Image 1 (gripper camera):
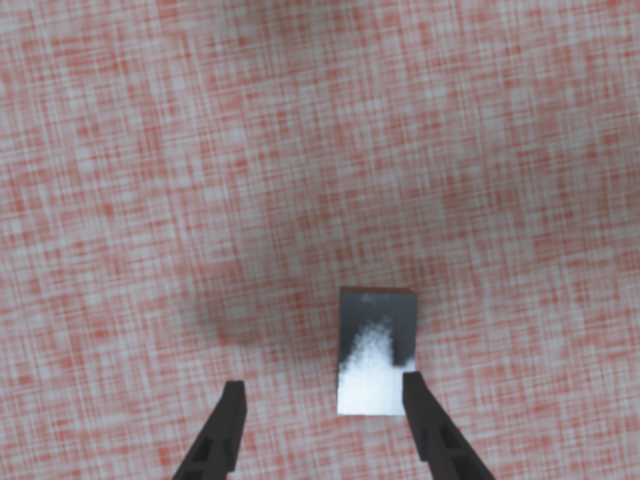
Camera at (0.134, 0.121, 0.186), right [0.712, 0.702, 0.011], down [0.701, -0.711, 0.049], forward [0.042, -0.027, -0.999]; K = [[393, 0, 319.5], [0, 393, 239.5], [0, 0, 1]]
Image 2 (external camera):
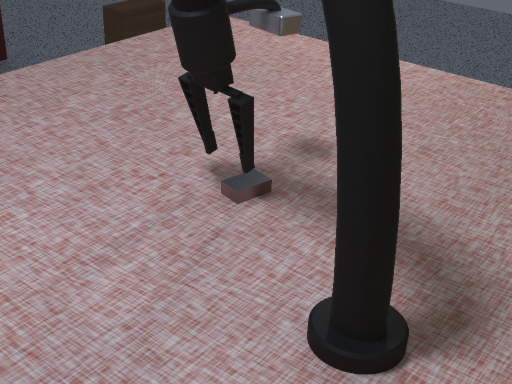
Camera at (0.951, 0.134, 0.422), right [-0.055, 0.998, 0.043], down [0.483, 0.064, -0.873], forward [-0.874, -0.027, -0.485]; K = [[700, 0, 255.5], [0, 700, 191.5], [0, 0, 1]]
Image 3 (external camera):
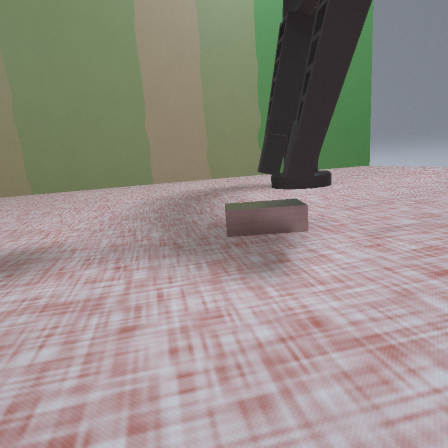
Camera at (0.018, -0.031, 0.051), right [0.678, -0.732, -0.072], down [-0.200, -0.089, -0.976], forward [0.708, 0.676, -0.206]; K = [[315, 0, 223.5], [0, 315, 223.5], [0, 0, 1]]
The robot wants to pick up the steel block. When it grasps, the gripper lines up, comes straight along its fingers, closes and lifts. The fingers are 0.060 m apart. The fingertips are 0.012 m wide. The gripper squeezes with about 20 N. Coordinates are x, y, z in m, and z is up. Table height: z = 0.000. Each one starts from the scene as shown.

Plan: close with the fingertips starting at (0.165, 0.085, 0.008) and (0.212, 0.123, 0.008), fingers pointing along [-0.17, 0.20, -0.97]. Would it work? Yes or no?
Yes

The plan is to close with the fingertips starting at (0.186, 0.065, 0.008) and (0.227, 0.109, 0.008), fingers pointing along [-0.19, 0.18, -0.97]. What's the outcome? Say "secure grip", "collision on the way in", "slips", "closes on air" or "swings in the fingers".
secure grip

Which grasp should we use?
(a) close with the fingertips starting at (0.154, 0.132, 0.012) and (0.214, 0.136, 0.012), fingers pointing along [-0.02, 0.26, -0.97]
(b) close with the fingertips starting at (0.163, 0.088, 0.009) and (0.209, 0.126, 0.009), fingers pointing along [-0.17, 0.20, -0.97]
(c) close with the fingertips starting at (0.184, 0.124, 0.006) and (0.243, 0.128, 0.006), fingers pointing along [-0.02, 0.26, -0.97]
(b)
